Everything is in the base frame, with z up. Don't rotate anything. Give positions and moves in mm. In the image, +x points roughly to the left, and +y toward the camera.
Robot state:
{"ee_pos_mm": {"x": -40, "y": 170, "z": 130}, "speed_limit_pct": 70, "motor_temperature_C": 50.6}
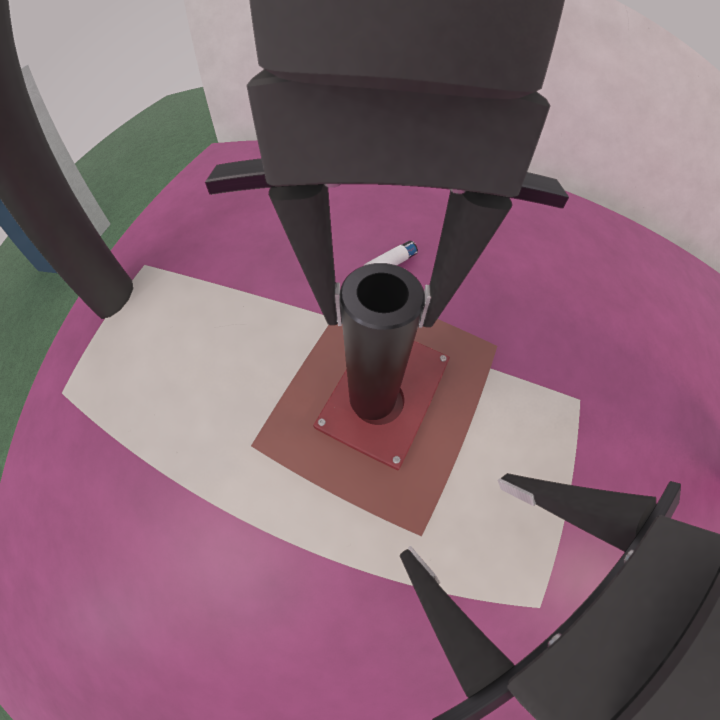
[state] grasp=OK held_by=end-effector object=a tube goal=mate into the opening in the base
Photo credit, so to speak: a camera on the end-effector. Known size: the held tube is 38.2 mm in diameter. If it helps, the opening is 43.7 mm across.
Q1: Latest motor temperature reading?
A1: 50.6 C
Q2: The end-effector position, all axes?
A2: {"x": -40, "y": 170, "z": 130}
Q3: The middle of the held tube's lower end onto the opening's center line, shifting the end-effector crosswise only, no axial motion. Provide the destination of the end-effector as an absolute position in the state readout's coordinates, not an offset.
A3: {"x": -45, "y": 170, "z": 130}
